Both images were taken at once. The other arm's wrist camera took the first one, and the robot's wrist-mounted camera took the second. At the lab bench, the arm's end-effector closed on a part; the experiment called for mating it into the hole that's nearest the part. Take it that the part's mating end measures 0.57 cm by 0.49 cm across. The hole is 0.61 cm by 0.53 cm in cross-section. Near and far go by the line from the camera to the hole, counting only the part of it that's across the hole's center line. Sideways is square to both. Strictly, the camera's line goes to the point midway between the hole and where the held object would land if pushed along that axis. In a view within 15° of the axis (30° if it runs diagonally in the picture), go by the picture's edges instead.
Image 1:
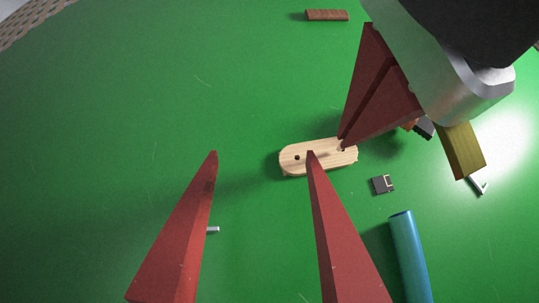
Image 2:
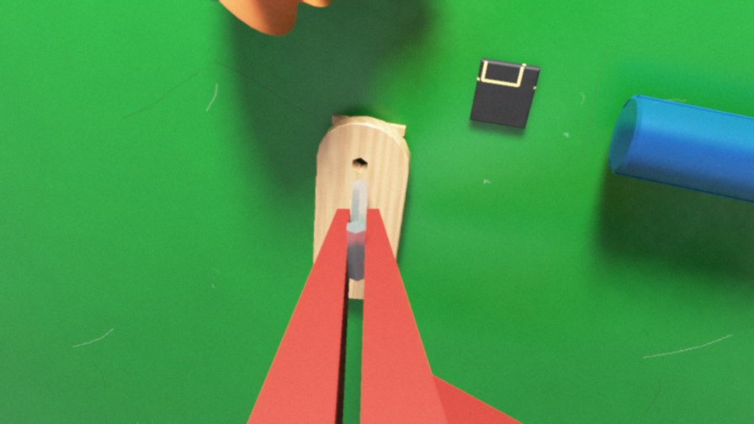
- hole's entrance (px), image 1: x=342, y=149
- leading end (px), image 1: x=338, y=149
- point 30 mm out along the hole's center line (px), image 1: x=350, y=132
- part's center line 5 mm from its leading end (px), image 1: x=340, y=147
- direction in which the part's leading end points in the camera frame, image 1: [-0.02, 0.30, 0.95]
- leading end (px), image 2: x=360, y=185
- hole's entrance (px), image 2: x=359, y=165
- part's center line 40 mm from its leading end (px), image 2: x=357, y=265
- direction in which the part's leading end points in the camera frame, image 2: [0.00, -0.59, 0.81]
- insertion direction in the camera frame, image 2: [0.18, -0.57, 0.80]
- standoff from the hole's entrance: 4 mm
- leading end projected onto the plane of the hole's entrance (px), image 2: x=363, y=178
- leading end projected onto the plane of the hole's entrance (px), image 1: x=337, y=151
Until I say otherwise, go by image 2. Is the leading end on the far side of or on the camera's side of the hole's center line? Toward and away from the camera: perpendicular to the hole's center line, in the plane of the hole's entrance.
far side
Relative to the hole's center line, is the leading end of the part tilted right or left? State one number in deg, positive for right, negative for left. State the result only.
-10
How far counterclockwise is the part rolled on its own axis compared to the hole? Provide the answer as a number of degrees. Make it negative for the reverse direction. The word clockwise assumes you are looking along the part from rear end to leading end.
5
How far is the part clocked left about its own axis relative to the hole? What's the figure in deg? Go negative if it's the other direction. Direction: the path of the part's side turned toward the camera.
5
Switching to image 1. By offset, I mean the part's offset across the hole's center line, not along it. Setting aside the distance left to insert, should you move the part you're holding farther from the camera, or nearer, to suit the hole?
Farther
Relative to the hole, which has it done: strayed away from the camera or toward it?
toward
